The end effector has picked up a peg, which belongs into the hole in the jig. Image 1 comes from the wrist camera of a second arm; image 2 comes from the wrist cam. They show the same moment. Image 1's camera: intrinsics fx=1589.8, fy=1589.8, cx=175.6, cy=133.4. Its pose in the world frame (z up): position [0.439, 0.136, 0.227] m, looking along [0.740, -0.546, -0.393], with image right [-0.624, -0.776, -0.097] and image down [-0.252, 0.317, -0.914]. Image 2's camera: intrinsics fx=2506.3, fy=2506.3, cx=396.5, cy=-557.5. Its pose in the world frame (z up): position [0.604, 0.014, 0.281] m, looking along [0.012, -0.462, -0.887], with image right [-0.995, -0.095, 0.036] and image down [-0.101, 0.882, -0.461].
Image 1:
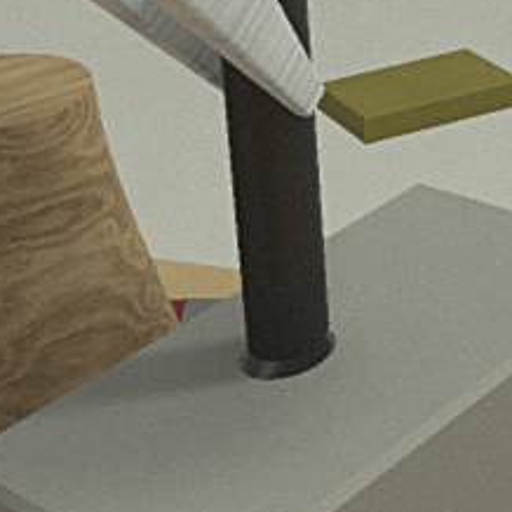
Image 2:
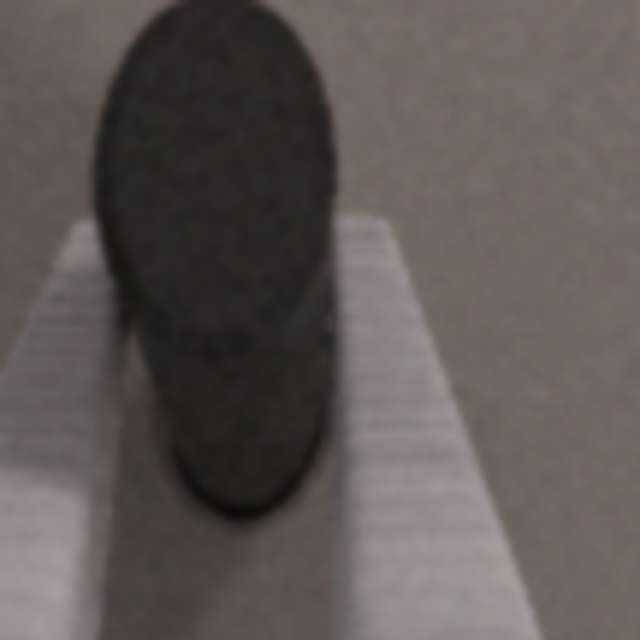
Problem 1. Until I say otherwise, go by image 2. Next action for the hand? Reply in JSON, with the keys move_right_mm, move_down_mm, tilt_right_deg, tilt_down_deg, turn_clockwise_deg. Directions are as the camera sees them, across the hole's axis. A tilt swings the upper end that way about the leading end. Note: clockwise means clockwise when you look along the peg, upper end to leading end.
{"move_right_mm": -0.1, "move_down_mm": 0.4, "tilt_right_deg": 0, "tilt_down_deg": 0, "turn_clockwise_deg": 0}
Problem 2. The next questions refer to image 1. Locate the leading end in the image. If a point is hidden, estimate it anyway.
(288, 340)
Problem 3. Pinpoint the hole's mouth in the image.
(287, 351)
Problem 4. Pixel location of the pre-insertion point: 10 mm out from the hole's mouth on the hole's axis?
(283, 297)
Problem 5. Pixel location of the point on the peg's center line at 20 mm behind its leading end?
(280, 230)
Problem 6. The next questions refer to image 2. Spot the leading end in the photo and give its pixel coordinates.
(244, 383)
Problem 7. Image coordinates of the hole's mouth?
(244, 392)
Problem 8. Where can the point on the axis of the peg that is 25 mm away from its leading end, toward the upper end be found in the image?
(237, 331)
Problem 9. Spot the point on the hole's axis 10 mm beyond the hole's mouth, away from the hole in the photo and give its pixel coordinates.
(241, 373)
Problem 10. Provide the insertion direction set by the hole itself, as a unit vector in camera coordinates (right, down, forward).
[-0.04, 0.46, 0.89]
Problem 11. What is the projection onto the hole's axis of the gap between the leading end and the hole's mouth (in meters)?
0.0019
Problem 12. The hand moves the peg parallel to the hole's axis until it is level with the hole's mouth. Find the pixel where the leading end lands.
(245, 386)
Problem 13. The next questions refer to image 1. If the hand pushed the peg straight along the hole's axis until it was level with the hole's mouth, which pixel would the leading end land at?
(289, 350)
